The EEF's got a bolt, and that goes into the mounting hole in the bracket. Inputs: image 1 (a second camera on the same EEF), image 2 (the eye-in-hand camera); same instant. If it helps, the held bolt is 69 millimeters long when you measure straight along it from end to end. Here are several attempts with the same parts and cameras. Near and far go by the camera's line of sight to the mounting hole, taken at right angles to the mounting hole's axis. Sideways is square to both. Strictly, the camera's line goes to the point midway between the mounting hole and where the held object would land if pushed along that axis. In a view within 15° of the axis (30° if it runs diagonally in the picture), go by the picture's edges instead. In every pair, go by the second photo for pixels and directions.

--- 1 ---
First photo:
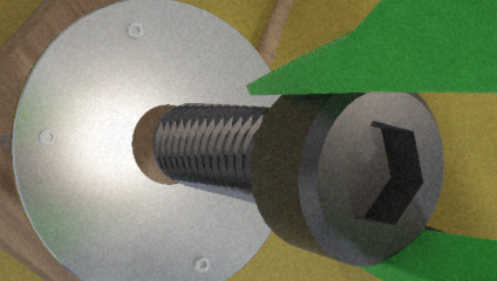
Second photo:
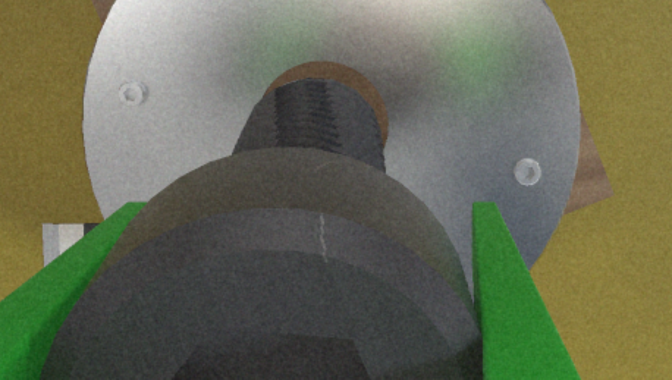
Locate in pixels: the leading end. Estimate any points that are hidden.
x=313, y=143
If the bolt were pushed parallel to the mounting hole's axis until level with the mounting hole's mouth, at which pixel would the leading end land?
x=322, y=125

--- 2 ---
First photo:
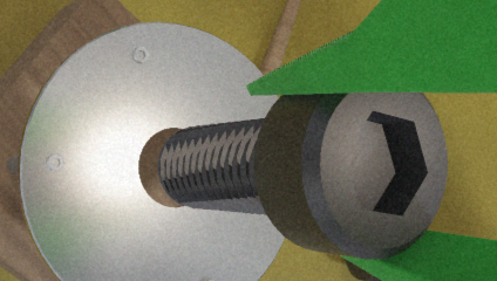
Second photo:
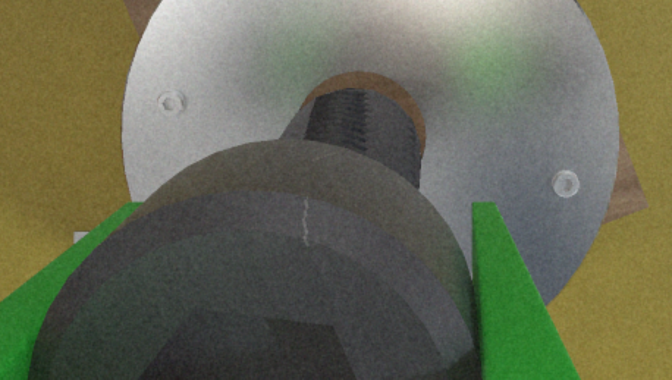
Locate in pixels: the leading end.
x=353, y=153
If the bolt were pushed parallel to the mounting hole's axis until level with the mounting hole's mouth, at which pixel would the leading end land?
x=360, y=137

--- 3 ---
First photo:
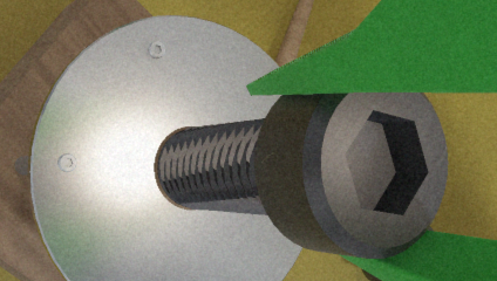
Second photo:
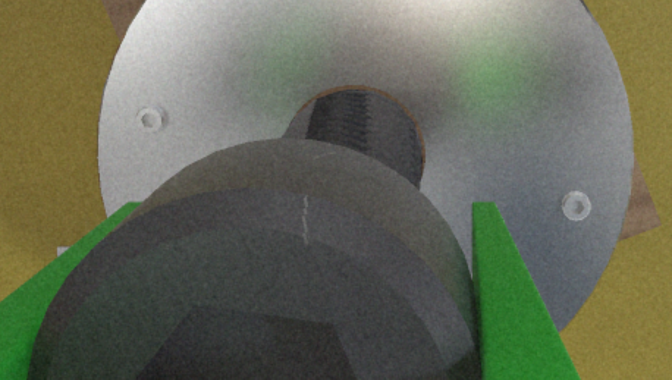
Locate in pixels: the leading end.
x=354, y=155
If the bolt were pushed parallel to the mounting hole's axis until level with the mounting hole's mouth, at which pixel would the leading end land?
x=354, y=154

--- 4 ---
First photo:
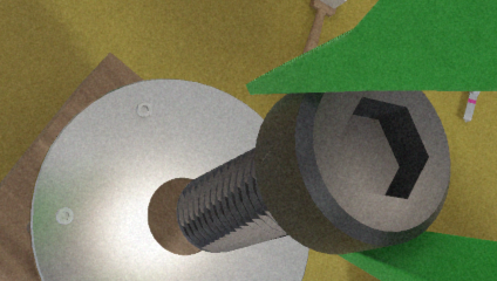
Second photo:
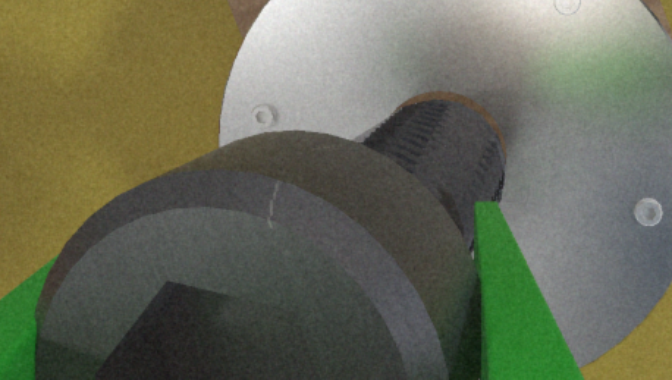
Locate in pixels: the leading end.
x=439, y=166
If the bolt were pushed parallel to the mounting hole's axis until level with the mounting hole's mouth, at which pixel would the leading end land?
x=452, y=144
